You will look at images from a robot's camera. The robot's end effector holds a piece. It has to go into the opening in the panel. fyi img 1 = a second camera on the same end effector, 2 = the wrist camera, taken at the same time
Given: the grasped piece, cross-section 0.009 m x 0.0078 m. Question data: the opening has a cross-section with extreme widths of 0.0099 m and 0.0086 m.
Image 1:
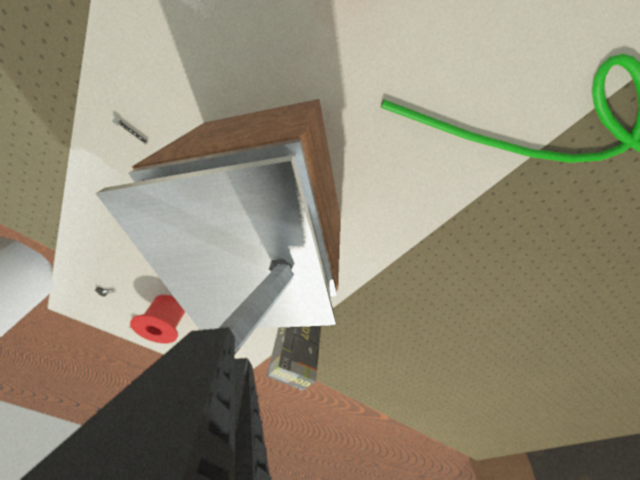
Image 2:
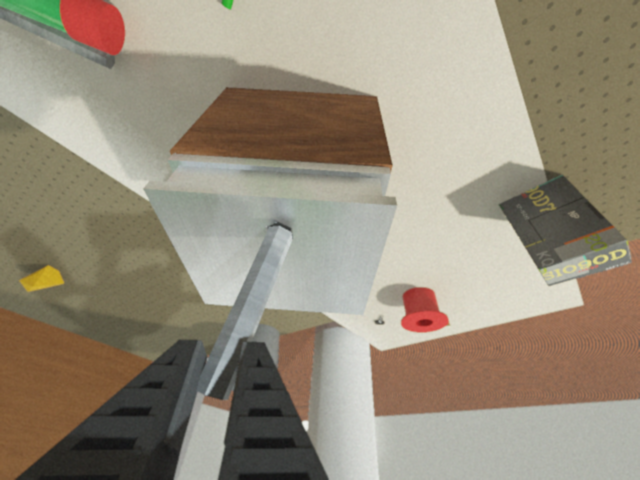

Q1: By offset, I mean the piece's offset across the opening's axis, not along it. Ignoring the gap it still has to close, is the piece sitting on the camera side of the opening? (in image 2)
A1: Yes
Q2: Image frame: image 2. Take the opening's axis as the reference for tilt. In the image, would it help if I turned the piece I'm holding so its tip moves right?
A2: No
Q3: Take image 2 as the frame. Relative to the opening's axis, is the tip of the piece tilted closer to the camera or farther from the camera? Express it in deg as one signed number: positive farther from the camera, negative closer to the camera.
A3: -16
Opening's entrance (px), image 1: (280, 268)
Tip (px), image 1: (285, 272)
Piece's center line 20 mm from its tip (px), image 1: (257, 305)
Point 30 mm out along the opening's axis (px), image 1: (261, 335)
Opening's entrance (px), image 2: (279, 232)
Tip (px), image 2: (281, 232)
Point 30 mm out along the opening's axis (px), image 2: (261, 310)
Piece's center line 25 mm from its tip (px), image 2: (251, 301)
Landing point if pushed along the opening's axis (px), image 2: (282, 229)
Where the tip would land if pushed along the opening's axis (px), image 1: (286, 269)
